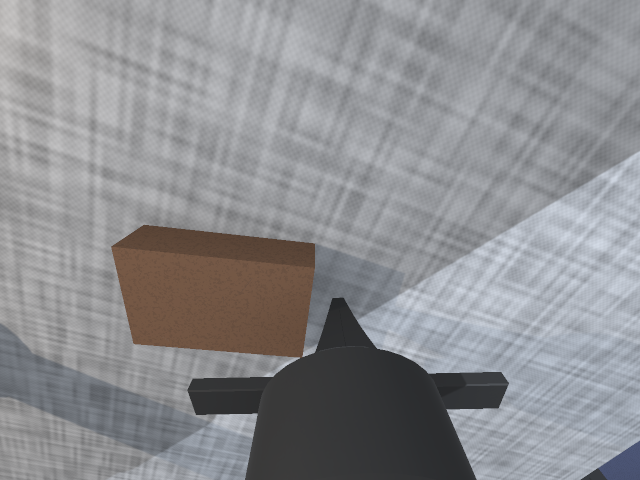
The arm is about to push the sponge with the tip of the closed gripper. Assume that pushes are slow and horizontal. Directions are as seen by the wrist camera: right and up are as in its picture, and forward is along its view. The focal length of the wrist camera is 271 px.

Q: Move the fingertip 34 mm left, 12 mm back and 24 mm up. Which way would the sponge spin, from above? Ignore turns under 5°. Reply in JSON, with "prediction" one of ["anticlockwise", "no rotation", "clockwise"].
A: {"prediction": "anticlockwise"}

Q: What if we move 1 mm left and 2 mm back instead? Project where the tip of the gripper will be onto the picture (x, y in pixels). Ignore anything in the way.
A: (337, 306)

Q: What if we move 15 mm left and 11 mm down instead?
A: (312, 324)

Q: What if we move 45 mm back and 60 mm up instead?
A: (344, 191)
